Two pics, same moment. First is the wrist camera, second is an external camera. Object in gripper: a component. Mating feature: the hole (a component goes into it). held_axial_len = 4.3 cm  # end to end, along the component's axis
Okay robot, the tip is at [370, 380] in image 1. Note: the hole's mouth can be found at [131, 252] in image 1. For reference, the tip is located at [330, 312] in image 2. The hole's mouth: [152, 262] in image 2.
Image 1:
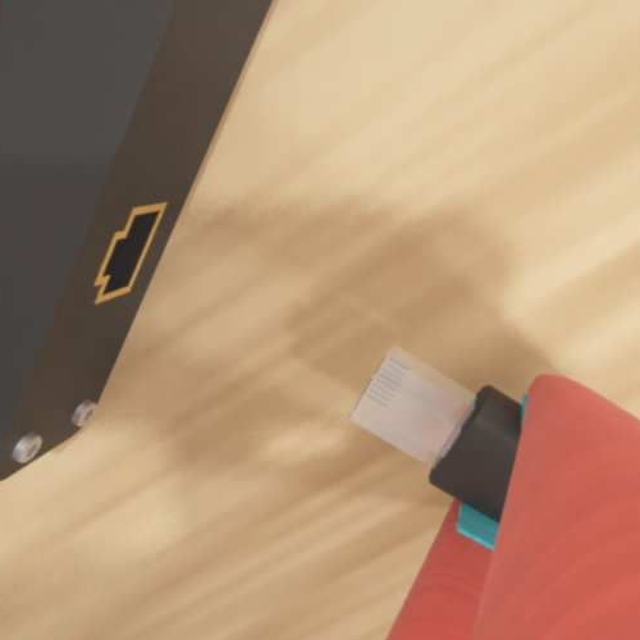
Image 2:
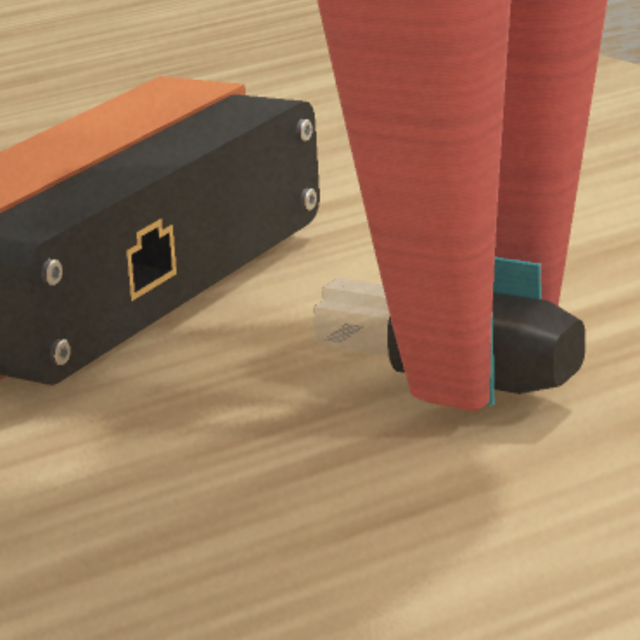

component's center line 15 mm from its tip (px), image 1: [456, 432]
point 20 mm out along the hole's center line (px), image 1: [265, 331]
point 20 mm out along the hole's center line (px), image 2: [248, 277]
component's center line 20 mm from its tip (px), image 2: [438, 330]
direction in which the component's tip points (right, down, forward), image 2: [-0.80, -0.11, 0.60]
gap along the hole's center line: 35.8 mm
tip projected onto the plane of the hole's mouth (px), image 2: [153, 283]
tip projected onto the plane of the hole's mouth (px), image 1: [145, 248]
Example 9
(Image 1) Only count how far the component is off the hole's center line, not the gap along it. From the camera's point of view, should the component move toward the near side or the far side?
Toward the near side.
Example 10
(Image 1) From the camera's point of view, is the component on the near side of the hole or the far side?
The far side.
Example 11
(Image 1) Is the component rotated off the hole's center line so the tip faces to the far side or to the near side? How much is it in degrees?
0°
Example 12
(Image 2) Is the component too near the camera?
No
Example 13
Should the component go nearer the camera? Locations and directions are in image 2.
Yes
